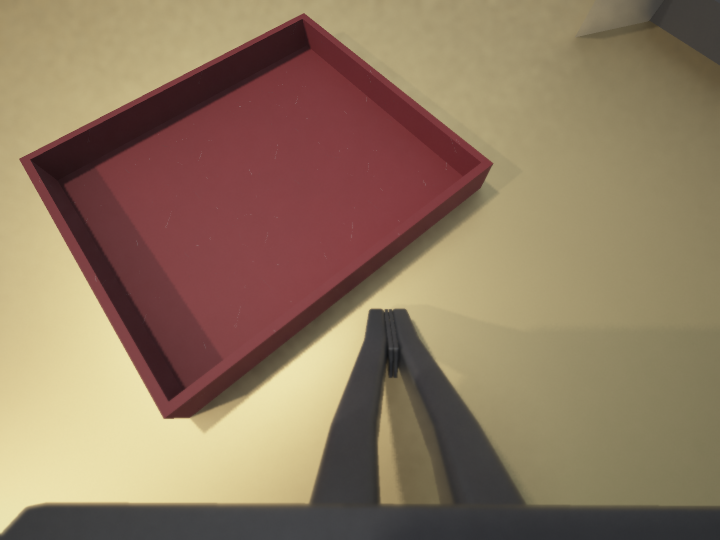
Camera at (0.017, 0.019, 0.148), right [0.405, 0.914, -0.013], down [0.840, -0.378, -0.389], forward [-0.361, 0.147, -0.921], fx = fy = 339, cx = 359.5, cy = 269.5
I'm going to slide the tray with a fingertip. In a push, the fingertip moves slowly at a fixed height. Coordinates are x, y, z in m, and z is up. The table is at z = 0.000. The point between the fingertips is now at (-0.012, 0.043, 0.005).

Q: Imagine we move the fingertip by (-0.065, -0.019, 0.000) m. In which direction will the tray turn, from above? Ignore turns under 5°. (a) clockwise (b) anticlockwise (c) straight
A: c

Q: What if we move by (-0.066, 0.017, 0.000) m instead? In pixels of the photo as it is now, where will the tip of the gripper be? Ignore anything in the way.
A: (362, 191)

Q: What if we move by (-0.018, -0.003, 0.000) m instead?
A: (363, 287)
